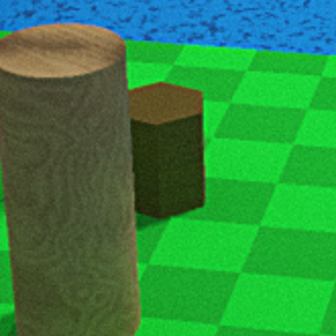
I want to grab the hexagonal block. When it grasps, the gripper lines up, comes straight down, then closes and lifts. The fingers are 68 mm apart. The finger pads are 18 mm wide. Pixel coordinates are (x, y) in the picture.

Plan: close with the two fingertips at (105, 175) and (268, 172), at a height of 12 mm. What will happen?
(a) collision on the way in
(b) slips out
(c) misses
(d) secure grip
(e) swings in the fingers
d
